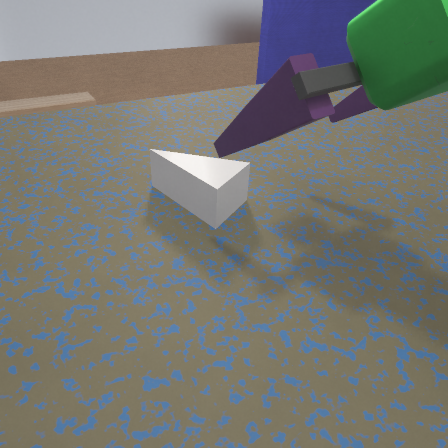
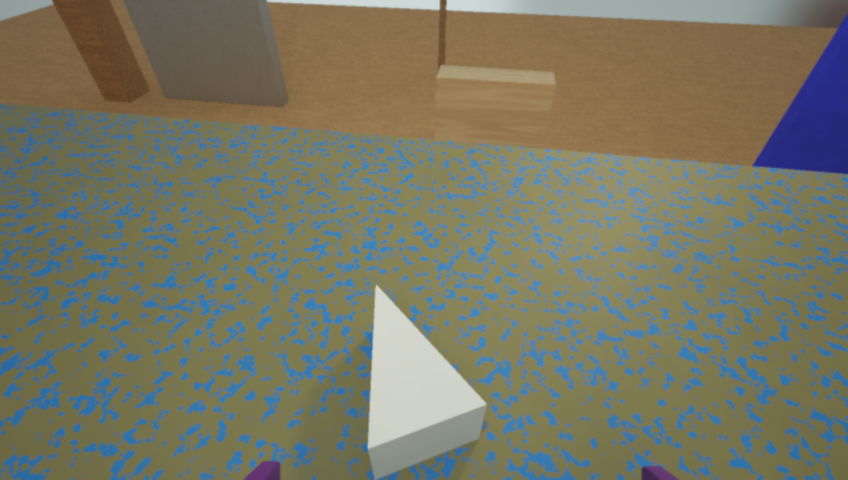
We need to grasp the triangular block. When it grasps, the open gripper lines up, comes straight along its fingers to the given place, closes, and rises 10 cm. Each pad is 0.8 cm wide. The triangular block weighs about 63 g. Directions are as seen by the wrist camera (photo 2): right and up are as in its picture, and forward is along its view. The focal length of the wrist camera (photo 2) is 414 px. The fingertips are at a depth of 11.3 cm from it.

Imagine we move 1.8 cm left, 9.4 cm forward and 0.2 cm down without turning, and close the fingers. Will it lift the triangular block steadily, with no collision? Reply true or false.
true
